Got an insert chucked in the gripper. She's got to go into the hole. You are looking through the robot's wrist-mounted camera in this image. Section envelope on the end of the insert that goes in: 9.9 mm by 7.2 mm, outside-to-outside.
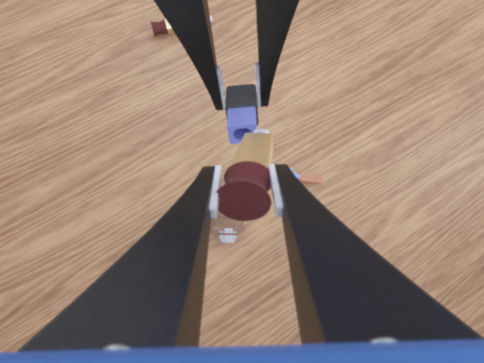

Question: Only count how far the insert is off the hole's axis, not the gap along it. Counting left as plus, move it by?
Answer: 10.8 mm

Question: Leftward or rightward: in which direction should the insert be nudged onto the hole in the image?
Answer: Leftward

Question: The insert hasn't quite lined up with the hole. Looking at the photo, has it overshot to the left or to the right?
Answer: It has overshot to the right.

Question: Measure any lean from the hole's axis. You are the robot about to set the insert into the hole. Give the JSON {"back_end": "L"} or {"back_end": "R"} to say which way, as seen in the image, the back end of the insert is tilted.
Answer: {"back_end": "L"}

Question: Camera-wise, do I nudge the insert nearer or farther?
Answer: farther

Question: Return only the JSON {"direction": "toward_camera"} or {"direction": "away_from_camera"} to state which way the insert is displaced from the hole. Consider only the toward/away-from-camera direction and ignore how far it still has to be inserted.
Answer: {"direction": "toward_camera"}

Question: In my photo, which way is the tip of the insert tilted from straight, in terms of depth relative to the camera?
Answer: Away from the camera

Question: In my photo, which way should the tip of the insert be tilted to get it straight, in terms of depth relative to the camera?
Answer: Toward the camera
